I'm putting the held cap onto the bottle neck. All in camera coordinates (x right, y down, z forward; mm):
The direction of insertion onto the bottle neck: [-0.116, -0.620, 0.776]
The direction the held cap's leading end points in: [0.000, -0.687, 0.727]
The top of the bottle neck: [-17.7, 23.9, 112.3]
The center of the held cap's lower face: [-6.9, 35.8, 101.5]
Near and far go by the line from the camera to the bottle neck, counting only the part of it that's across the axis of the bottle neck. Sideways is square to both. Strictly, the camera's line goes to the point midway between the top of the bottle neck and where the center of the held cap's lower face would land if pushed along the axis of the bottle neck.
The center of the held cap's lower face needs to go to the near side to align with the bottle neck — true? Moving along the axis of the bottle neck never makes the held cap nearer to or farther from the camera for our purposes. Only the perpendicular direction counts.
Yes
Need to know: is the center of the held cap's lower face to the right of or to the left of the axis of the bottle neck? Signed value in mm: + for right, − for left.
9.0
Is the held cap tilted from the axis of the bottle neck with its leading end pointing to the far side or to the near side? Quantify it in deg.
5 degrees to the near side
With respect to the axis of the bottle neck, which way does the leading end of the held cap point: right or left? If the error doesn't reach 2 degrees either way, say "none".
Right
